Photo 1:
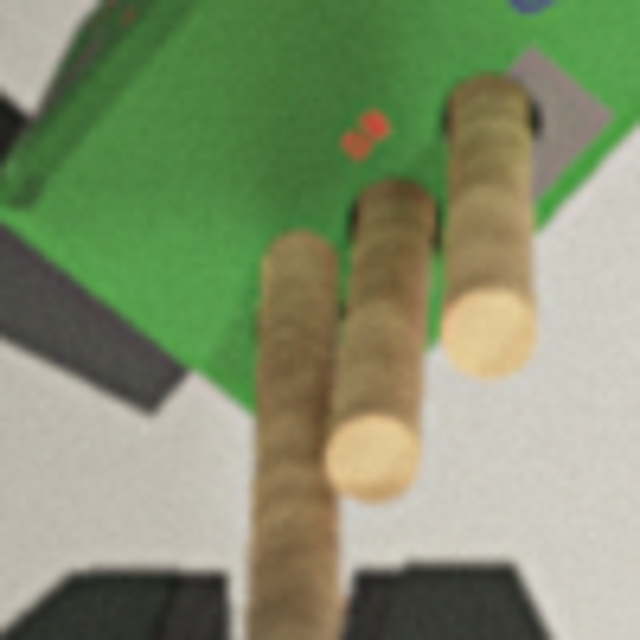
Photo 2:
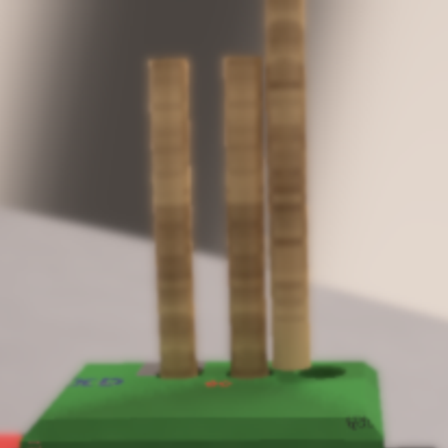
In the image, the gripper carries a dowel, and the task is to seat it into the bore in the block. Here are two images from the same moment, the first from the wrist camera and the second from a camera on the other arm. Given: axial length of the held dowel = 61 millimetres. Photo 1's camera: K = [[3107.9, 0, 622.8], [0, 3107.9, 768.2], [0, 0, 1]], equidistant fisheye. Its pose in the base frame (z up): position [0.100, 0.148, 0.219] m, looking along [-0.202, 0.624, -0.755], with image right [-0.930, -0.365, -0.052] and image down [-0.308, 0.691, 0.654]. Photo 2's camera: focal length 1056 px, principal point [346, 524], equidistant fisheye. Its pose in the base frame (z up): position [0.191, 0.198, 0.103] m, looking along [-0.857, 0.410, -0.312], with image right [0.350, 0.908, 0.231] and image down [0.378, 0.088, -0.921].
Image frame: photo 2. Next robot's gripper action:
Swing the dowel's rear end 3° closer to the camera, pivoting on its tip. Move the dowel 3.0 mm right and 2.3 mm farther from the camera. Then guide it straight in.
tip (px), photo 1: [301, 268]
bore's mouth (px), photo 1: [303, 328]
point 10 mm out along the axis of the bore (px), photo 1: [292, 395]
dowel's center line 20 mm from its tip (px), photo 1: [298, 415]
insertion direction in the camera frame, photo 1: [-0.04, -0.46, 0.88]
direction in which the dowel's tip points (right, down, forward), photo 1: [-0.09, -0.49, 0.87]
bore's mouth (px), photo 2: [320, 371]
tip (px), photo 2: [291, 365]
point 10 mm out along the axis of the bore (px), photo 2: [320, 277]
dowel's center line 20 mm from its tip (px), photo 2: [287, 168]
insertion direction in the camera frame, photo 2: [0.00, 0.92, 0.40]
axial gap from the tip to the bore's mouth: 1.3 mm
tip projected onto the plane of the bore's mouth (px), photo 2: [291, 378]
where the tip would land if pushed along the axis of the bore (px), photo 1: [302, 260]
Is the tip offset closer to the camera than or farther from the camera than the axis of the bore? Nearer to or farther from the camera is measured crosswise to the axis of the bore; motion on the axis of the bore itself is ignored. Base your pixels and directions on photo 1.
closer
